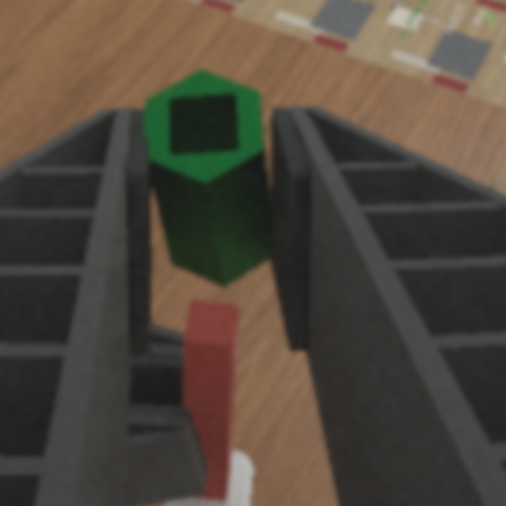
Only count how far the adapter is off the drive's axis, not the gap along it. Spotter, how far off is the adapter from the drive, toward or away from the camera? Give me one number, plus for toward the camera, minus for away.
+4 mm
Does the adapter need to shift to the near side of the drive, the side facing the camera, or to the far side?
far
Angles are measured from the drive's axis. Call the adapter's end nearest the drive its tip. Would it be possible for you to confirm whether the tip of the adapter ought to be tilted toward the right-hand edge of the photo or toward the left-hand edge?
It ought to be tilted toward the left-hand edge.
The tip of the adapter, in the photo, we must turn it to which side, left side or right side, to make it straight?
left
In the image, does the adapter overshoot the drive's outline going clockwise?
No.
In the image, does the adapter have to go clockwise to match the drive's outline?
Yes.
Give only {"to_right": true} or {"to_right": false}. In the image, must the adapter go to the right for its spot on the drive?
{"to_right": false}
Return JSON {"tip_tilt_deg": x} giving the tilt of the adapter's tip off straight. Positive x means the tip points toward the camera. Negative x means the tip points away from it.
{"tip_tilt_deg": -9.0}
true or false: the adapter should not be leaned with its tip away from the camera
true
